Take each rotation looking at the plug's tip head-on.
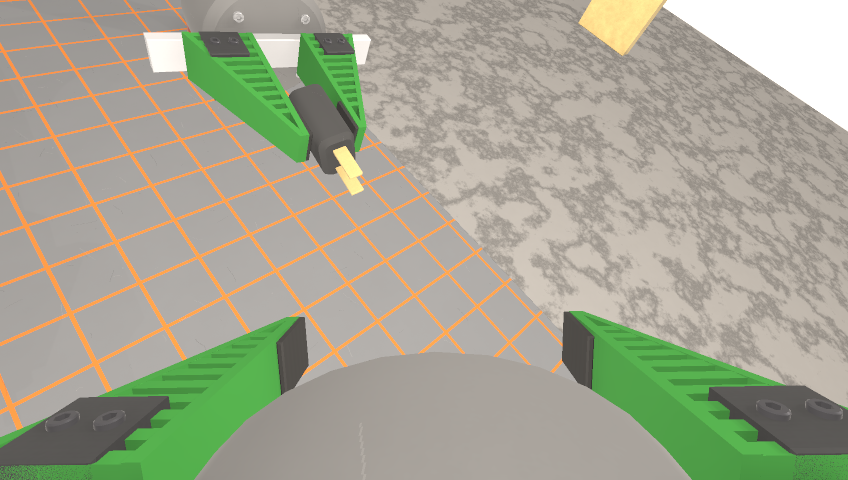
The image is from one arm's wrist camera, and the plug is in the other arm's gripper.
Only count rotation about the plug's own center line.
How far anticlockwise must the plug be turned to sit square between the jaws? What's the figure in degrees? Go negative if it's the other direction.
-16.2

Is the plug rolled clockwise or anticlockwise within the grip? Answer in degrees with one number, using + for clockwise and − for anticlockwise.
-16.2
